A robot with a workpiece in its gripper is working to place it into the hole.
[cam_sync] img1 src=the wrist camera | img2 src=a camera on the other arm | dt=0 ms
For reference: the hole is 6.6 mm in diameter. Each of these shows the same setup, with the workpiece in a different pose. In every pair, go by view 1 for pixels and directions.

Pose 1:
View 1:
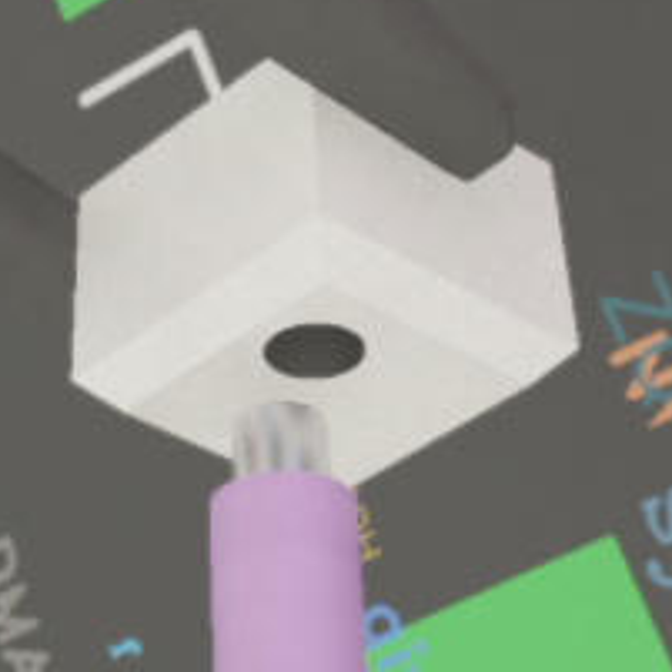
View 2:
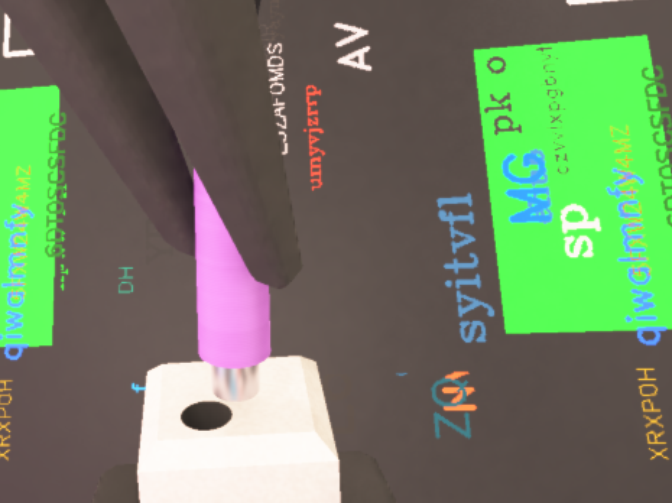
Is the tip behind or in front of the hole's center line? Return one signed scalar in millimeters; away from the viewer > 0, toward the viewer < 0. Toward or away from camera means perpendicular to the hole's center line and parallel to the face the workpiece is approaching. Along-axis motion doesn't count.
3.1
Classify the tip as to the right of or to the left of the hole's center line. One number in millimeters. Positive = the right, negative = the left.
-2.4
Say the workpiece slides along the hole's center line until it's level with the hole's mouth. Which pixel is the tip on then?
x=278, y=379

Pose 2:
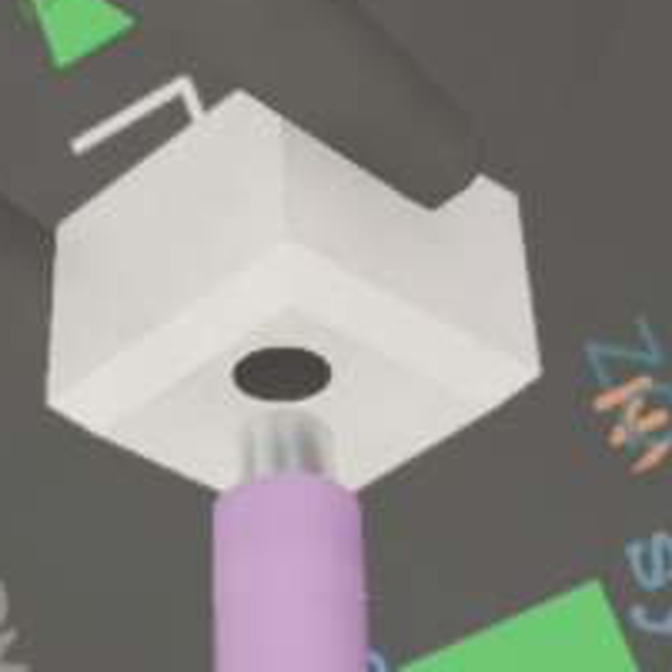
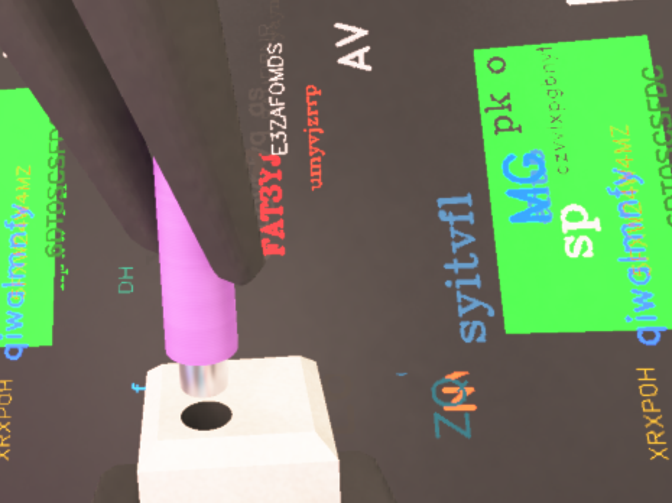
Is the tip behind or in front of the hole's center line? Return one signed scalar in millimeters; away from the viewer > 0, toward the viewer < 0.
0.0
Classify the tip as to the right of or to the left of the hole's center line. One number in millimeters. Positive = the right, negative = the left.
0.0
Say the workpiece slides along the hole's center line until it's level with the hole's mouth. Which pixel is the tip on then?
x=282, y=375
